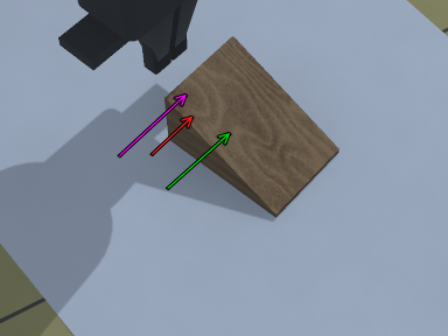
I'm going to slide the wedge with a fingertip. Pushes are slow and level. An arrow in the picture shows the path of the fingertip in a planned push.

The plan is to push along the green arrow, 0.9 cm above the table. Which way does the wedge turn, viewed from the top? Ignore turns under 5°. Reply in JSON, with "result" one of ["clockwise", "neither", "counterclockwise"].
{"result": "neither"}
